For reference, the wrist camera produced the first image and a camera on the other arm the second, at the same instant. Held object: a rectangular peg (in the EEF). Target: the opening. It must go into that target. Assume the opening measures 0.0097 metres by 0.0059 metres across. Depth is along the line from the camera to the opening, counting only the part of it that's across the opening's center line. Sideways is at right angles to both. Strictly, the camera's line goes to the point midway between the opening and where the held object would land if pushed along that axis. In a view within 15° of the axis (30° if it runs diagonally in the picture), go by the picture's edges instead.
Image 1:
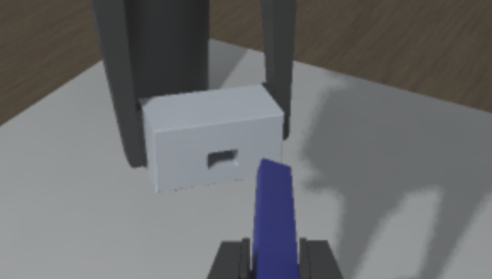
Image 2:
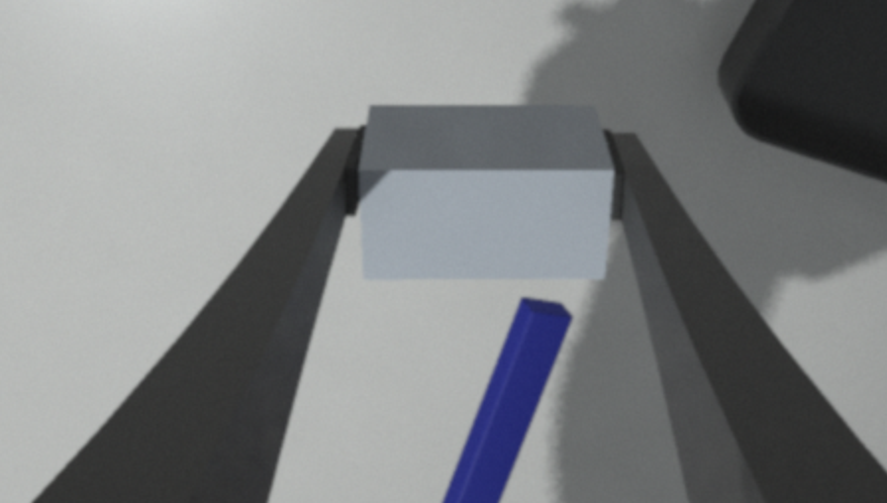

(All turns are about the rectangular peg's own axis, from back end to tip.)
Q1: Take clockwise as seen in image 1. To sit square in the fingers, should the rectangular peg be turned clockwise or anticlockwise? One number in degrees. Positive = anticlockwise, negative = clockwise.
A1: 19
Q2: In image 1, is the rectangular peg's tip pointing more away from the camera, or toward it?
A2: Away
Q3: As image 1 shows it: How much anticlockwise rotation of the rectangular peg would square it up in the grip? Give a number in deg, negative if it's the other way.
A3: 19
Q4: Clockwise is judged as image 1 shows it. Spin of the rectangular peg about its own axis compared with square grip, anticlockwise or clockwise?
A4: Clockwise
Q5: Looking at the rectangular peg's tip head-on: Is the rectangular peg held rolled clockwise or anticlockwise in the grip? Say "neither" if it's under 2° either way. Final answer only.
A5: Anticlockwise
